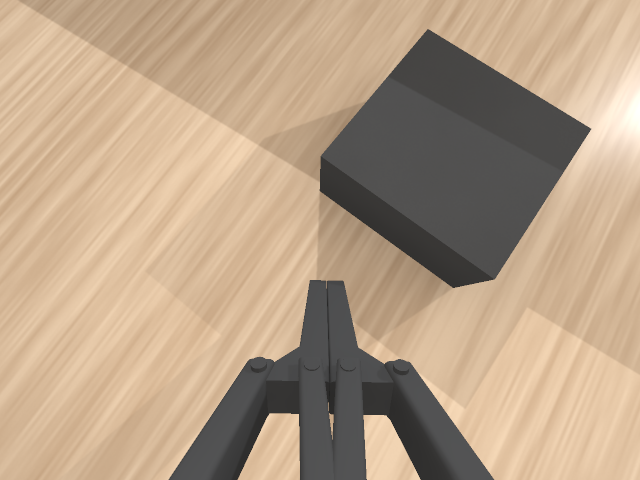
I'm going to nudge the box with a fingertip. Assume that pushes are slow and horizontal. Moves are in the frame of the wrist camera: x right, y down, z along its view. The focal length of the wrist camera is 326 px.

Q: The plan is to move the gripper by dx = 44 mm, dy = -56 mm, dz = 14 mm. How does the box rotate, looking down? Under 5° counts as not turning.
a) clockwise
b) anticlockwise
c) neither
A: a

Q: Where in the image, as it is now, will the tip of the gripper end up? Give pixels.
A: (417, 171)

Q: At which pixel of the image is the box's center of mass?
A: (441, 163)
